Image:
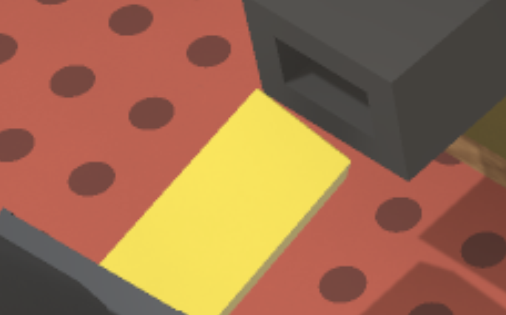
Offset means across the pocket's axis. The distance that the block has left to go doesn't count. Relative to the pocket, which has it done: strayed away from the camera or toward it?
away

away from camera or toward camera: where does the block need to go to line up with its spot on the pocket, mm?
toward camera, 6.9 mm

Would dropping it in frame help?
No

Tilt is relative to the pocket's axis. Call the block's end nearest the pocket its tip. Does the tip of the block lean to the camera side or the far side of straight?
It leans to the camera side, by 9°.

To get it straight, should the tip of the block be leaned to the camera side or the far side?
Lean it 9° to the far side.

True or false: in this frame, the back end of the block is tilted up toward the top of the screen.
False
